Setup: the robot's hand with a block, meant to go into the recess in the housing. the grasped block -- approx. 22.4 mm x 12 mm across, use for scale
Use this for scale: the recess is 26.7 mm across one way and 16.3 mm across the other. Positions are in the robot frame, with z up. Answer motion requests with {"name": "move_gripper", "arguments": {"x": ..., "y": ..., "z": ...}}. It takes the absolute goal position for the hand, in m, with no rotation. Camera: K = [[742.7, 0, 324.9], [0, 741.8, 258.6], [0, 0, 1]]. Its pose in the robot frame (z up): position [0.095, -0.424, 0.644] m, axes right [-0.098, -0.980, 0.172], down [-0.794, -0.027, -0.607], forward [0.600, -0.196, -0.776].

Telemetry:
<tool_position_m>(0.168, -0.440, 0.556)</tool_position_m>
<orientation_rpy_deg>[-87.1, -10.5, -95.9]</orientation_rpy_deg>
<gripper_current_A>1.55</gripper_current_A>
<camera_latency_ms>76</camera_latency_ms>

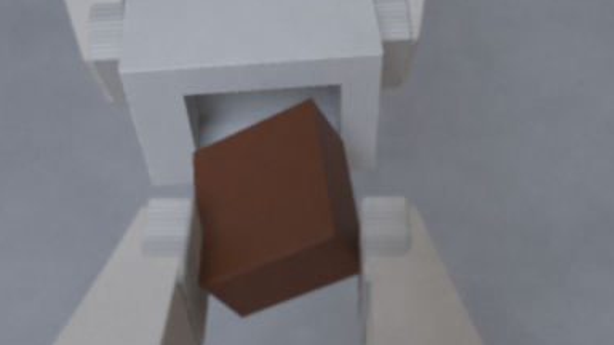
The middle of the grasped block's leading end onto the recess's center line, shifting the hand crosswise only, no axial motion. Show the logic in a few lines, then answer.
Now at (0.168, -0.440, 0.556)
Move by (0.000, 0.000, -0.003)
x: 0.168 + 0.000 = 0.168
y: -0.440 + 0.000 = -0.440
z: 0.556 - 0.003 = 0.553
So: {"name": "move_gripper", "arguments": {"x": 0.168, "y": -0.440, "z": 0.553}}
